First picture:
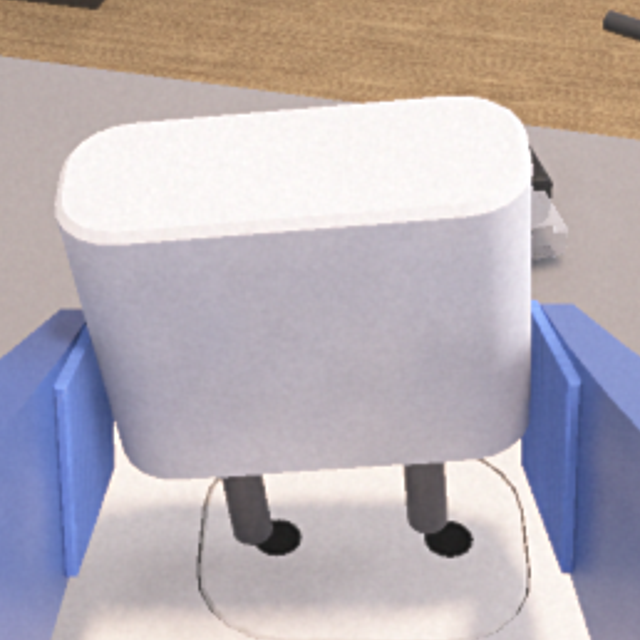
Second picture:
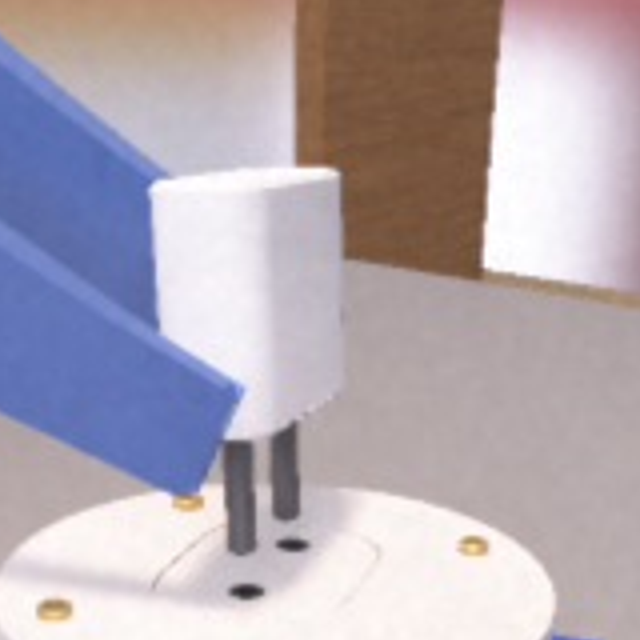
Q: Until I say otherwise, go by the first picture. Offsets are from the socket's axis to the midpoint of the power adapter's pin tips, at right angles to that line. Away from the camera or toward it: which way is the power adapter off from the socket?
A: toward

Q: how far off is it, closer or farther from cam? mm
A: closer, 1.9 mm

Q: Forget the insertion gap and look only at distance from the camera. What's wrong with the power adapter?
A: Too close to the camera.

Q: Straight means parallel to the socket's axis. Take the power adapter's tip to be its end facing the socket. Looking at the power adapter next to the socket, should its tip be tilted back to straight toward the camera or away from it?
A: Its tip should be tilted back toward the camera.

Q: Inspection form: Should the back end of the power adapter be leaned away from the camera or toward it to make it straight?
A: The back end should be leaned 5° away from the camera.

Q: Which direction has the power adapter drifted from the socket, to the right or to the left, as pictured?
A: It has drifted to the left.

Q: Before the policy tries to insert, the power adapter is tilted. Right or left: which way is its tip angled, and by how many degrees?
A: Right, 5 degrees

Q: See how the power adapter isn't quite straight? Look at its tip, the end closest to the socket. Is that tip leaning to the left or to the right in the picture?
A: Right

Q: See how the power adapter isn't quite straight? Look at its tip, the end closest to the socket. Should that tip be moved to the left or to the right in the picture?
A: Left
